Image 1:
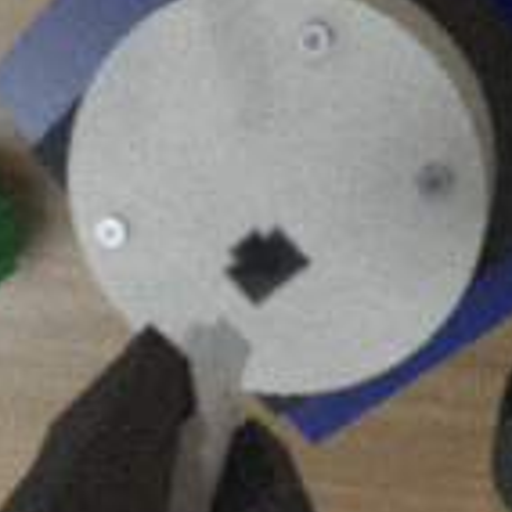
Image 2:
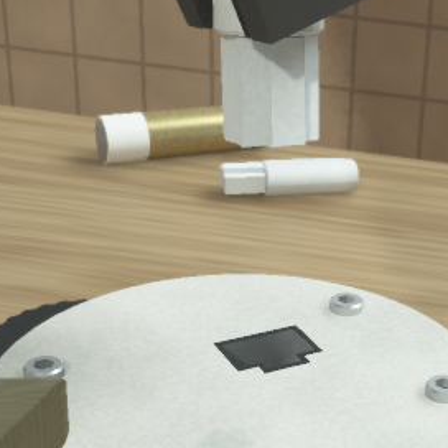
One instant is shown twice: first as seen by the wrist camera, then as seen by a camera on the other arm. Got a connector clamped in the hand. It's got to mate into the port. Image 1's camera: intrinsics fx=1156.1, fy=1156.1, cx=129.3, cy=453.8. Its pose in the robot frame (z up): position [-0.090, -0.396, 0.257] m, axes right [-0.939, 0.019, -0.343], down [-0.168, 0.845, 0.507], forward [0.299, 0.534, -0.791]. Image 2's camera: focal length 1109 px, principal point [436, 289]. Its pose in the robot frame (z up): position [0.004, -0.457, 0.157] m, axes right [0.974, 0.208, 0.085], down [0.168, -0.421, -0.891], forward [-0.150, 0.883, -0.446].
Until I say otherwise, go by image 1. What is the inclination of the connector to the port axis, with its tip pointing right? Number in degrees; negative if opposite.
-5
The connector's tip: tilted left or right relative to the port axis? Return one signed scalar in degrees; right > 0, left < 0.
-5
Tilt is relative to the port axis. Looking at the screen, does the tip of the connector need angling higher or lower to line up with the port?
Lower
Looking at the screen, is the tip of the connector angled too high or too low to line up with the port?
Too high
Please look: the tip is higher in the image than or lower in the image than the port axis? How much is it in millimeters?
Higher, 0.1 mm
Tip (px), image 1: [212, 349]
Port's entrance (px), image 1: [266, 267]
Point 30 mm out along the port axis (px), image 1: [218, 339]
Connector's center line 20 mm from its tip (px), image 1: [183, 429]
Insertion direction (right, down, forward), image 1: [0.34, -0.51, 0.79]
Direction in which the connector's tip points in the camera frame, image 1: [0.26, -0.63, 0.74]
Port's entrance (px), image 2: [268, 347]
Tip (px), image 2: [271, 140]
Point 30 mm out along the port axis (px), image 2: [271, 165]
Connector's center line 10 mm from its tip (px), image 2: [270, 69]
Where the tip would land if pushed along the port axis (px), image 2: [267, 347]
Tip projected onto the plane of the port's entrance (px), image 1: [266, 266]
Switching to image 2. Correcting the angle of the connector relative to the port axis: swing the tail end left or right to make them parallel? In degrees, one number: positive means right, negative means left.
2
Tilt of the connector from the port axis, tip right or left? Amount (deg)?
Right, 2°
